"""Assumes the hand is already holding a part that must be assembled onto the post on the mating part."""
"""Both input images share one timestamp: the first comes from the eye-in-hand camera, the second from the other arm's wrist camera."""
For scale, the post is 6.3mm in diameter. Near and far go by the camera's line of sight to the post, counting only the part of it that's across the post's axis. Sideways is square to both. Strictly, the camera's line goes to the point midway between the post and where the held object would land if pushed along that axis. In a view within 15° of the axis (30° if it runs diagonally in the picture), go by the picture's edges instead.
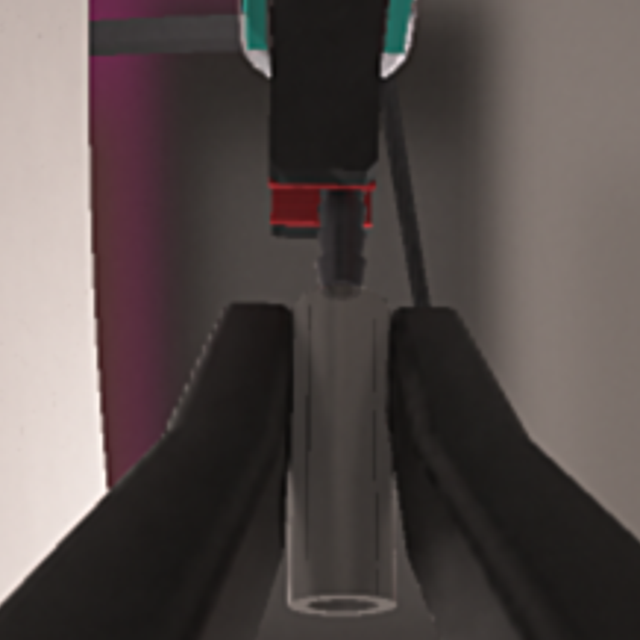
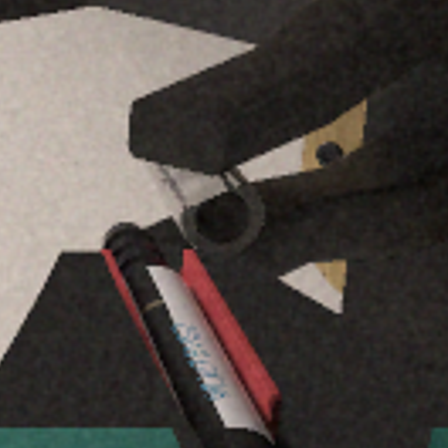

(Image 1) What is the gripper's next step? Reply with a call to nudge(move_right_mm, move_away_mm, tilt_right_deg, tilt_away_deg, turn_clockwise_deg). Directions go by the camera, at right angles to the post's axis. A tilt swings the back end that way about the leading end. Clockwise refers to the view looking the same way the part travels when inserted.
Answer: nudge(0.0, 13.3, 0, 0, 0)
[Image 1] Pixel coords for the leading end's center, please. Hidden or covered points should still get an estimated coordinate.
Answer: (341, 307)
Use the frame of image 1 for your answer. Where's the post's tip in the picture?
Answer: (341, 290)
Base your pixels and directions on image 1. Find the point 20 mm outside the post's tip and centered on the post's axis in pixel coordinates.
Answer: (340, 448)
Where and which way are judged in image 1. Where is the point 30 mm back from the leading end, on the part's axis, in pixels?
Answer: (342, 596)
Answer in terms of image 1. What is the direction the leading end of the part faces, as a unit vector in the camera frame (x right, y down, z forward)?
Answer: [-0.02, -0.91, 0.41]
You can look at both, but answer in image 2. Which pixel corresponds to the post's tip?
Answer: (124, 242)
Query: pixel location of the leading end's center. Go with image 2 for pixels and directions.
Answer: (222, 217)
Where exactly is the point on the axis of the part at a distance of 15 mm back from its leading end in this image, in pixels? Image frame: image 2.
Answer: (195, 178)
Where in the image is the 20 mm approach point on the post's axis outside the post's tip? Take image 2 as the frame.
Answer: (98, 186)
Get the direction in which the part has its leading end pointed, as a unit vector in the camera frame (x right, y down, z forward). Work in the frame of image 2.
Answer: [0.00, 0.33, -0.94]
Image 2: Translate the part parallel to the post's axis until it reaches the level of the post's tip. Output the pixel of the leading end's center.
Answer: (242, 245)
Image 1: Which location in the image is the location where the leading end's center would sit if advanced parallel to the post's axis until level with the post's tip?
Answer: (341, 231)
